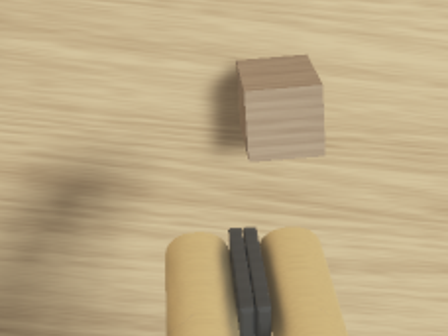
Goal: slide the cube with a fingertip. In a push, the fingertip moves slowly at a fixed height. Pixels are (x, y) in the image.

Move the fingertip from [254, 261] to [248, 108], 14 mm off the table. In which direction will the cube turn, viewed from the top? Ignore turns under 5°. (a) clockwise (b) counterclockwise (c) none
a
